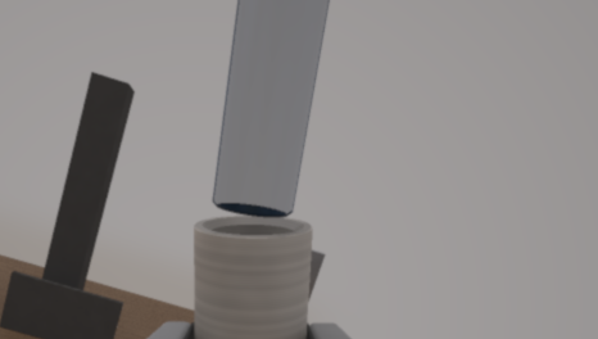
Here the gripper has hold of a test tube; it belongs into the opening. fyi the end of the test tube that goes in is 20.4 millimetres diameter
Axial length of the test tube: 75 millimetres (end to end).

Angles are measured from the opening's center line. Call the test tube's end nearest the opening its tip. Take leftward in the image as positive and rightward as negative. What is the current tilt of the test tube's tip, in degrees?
7°

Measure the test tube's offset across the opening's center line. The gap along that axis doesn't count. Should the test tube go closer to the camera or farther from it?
Farther
